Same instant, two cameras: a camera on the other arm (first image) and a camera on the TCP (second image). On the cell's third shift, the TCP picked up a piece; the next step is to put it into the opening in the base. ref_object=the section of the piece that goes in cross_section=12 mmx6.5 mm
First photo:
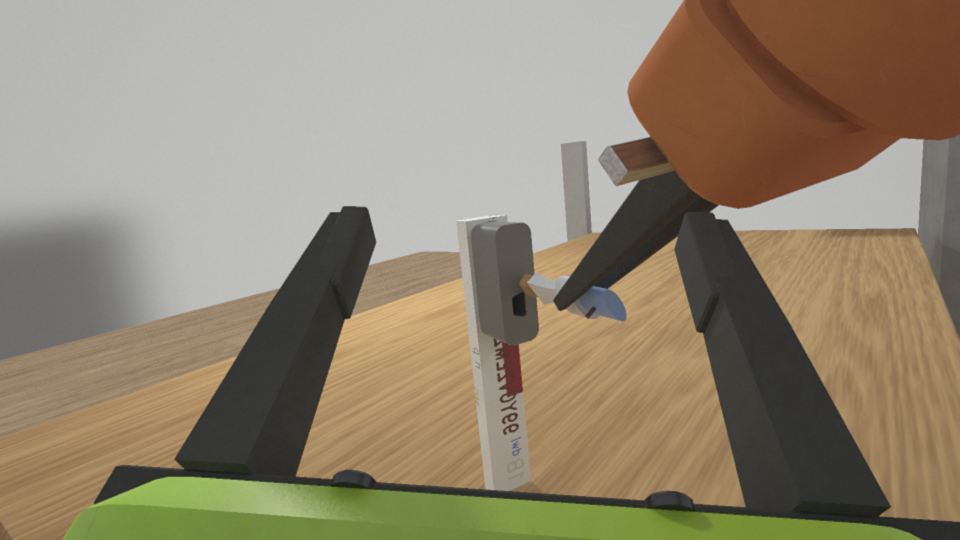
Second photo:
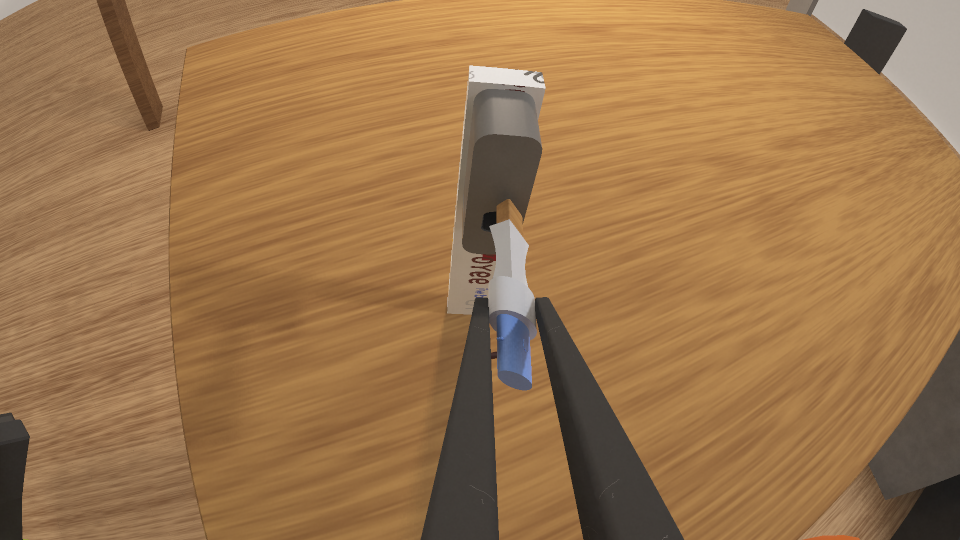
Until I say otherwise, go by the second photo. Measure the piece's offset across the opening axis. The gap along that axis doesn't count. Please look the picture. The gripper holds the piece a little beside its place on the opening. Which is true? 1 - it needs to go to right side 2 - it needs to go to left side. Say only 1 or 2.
2

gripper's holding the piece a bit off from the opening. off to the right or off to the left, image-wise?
to the right

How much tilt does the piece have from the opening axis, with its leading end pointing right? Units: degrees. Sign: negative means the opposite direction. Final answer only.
1
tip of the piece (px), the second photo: [508, 209]
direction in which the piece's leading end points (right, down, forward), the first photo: [-0.48, -0.10, 0.87]
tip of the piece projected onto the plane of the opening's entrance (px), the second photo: [508, 205]
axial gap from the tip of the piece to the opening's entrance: 2 mm
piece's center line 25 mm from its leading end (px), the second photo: [511, 263]
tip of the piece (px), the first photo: [526, 285]
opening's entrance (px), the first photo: [519, 305]
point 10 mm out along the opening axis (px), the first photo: [529, 308]

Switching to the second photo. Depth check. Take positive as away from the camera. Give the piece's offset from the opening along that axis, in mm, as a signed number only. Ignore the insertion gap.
-10

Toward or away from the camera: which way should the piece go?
Away from the camera
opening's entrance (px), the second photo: [493, 222]
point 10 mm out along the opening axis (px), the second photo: [493, 242]
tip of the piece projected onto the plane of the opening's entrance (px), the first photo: [524, 284]

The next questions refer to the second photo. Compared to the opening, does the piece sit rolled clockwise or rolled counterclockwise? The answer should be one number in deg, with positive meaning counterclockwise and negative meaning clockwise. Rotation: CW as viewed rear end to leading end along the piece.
34

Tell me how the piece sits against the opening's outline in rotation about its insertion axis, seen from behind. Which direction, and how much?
Counterclockwise, 34 degrees
